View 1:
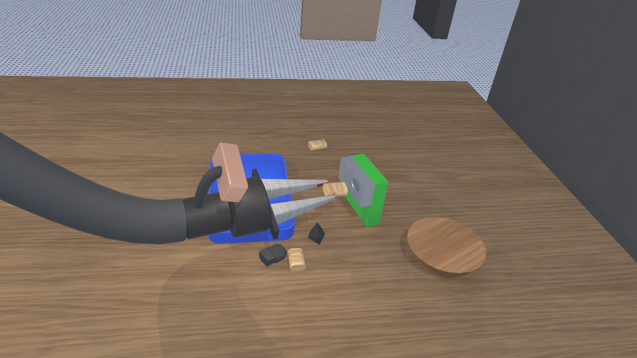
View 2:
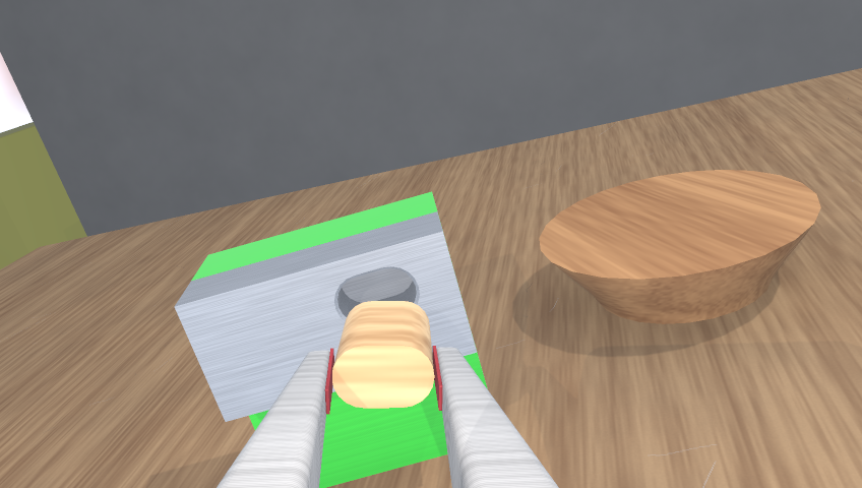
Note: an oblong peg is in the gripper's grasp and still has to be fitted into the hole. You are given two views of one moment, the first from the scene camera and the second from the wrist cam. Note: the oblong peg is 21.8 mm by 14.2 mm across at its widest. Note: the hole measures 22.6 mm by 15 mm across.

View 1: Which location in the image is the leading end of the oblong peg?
x=344, y=188
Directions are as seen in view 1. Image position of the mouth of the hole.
x=355, y=185
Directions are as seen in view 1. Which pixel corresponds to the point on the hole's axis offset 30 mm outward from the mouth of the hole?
x=337, y=188
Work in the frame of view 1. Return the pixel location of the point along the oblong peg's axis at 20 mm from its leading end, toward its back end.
x=332, y=189
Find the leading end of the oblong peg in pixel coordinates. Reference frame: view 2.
x=387, y=327
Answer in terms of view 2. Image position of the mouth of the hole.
x=377, y=297
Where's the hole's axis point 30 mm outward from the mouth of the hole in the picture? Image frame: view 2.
x=376, y=348
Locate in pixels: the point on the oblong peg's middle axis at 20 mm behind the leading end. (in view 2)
x=384, y=357
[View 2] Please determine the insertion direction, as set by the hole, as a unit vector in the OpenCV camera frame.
[-0.07, -0.33, 0.94]
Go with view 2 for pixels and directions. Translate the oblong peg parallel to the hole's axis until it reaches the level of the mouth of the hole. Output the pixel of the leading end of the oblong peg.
x=386, y=296
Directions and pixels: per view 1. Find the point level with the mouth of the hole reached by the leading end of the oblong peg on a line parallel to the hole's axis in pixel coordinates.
x=356, y=186
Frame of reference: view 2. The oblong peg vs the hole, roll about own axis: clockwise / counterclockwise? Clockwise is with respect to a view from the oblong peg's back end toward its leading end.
clockwise
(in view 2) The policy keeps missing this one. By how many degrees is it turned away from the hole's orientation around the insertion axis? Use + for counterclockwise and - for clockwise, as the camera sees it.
-16°
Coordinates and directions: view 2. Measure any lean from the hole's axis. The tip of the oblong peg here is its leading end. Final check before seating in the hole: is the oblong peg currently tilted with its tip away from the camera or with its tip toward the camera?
It is tilted with its tip 7° away from the camera.
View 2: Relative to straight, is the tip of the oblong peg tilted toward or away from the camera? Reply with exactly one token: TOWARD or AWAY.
AWAY
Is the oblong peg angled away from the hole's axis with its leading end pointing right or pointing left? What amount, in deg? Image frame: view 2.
right, 2 degrees
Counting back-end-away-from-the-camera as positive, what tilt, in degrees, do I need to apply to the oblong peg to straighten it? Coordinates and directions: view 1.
5 degrees
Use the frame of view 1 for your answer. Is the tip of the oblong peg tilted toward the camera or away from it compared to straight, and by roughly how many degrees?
Away from the camera, 5°
